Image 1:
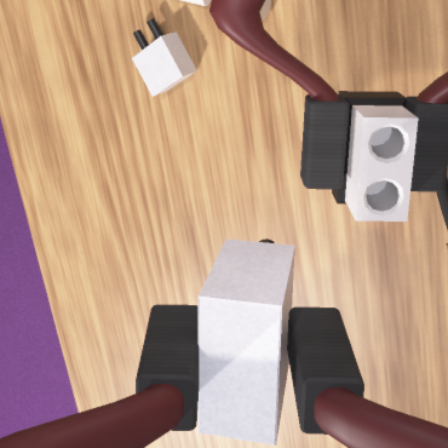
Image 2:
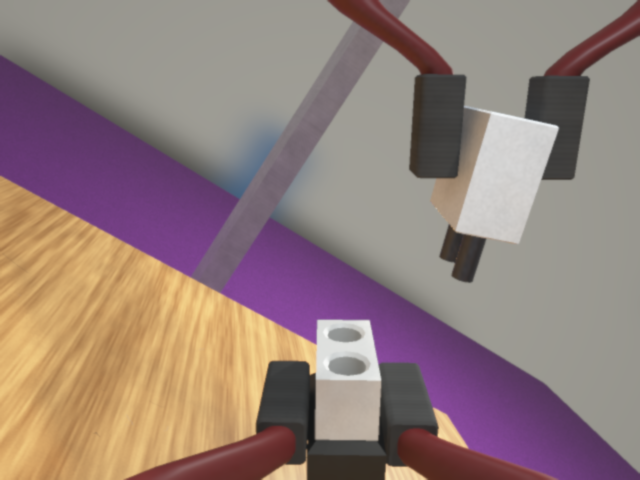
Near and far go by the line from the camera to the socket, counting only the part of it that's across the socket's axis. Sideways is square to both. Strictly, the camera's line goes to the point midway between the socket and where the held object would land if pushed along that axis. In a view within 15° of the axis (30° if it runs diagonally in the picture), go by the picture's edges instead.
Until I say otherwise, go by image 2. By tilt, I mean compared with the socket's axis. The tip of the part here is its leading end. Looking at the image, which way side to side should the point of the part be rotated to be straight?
Right
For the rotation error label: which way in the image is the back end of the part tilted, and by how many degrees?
Right, 11°
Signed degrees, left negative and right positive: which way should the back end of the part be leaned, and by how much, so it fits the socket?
-11°
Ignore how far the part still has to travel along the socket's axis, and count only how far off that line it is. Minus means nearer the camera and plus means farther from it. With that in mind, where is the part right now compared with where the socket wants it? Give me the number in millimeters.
+25 mm
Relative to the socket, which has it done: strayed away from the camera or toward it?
away
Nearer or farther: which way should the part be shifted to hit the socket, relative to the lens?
Nearer
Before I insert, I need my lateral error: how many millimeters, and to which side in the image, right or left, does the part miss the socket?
21 mm, right
